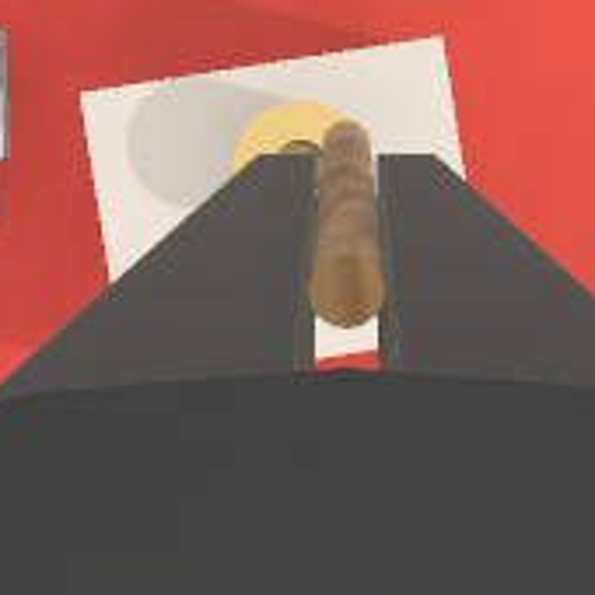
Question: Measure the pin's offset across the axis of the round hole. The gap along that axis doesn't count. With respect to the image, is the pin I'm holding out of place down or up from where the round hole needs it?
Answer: up

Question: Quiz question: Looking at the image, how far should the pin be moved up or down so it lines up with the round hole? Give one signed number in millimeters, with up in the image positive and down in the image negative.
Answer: -2.7 mm

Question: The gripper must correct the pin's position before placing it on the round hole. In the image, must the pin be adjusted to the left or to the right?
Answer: To the left

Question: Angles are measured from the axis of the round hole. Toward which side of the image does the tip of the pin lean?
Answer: Right

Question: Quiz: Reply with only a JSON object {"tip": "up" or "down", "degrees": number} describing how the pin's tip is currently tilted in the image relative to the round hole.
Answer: {"tip": "up", "degrees": 11}

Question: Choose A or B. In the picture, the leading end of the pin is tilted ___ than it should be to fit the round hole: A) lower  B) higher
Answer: B

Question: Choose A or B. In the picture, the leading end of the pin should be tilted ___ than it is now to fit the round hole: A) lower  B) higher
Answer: A
